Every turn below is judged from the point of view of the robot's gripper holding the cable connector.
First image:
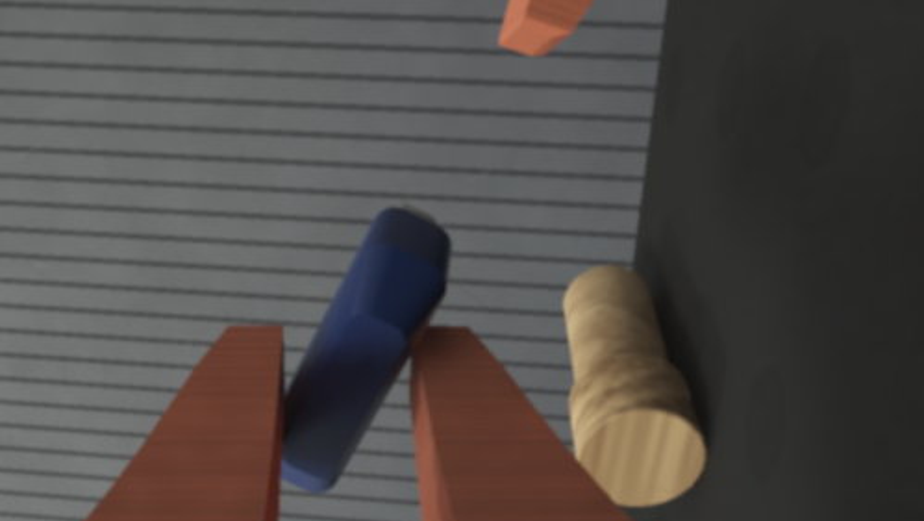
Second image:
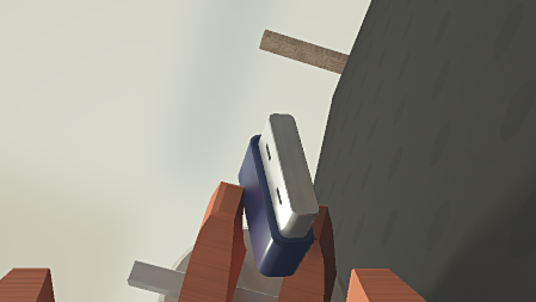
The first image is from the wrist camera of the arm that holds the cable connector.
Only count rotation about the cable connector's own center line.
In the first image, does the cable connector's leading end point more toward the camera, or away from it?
Away
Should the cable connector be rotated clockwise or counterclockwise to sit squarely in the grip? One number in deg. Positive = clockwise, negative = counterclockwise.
-25
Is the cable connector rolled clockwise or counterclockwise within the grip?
Clockwise
